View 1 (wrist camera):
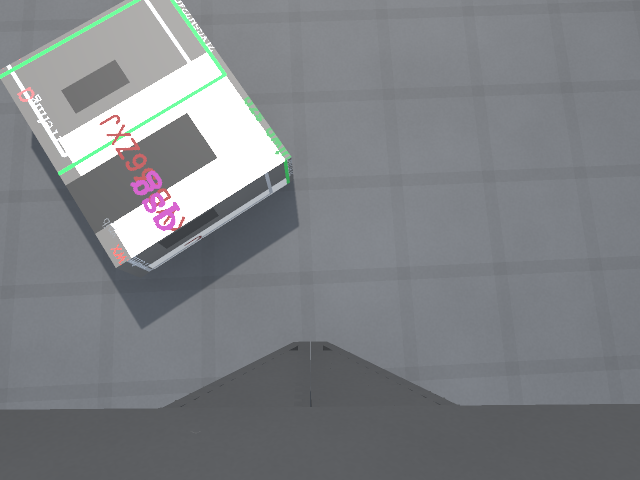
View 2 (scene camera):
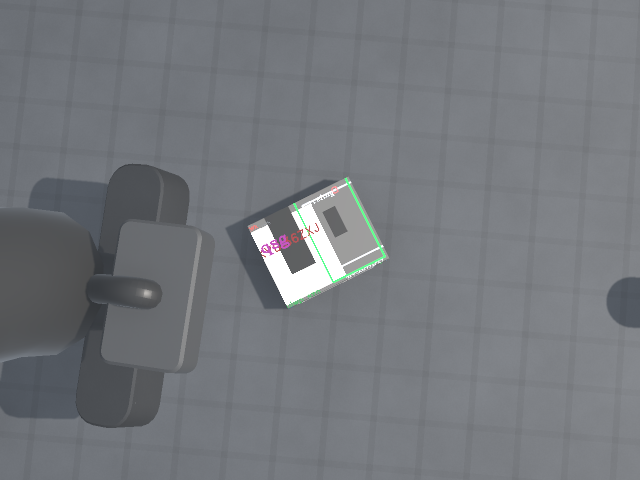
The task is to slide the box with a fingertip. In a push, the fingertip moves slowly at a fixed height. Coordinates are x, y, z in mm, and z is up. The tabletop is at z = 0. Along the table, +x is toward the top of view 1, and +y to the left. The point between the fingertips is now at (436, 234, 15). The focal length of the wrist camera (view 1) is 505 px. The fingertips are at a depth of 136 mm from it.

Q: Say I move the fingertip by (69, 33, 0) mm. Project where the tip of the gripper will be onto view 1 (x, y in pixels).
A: (200, 130)

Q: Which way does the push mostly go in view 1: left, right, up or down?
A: up

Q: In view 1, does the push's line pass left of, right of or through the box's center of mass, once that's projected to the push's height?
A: Right of it

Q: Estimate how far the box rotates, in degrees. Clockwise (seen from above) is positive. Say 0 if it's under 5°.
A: -16

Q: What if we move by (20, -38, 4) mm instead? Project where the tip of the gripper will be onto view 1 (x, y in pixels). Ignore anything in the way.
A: (449, 293)

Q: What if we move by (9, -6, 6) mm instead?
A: (333, 333)

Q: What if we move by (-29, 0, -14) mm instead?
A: (310, 471)

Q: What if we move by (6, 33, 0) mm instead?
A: (190, 345)
